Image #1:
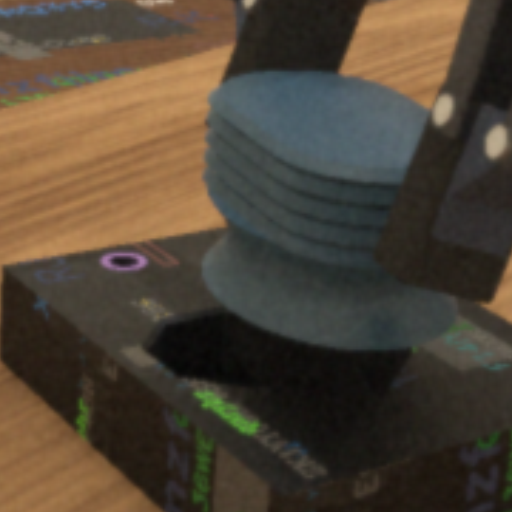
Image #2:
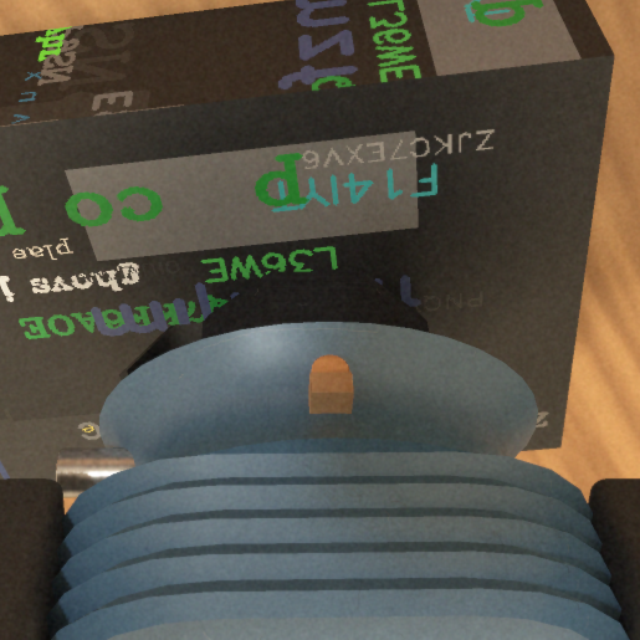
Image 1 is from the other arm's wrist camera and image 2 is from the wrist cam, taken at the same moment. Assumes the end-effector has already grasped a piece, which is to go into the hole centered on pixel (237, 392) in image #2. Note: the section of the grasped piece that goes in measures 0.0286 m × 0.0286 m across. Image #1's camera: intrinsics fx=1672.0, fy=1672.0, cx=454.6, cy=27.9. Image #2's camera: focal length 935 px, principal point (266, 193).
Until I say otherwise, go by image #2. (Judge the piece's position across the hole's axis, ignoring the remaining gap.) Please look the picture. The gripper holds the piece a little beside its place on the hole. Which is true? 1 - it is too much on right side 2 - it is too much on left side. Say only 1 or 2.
1
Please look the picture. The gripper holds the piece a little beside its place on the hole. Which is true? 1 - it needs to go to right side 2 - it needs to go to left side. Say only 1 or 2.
2
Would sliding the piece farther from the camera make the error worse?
No
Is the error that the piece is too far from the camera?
No
